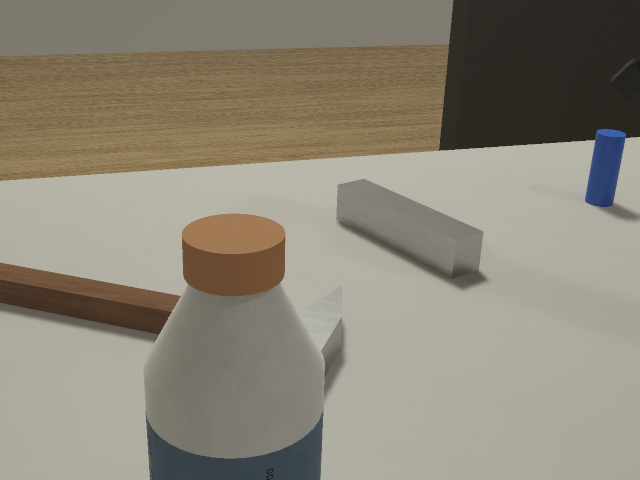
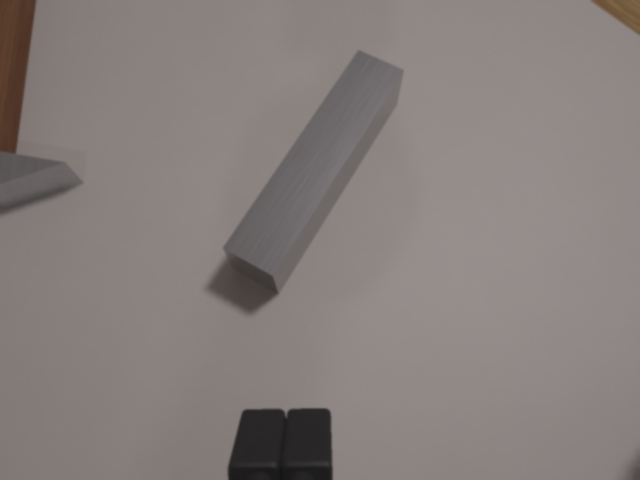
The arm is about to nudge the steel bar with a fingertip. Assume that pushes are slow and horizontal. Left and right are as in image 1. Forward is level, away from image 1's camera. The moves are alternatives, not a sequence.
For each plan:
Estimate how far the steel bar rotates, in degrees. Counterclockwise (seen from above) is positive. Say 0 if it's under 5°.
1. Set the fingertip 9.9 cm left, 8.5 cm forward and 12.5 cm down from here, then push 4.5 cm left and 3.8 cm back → 25
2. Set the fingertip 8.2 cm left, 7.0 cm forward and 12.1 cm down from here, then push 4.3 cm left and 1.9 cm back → -23
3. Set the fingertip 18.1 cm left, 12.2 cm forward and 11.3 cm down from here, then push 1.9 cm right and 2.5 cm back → 0
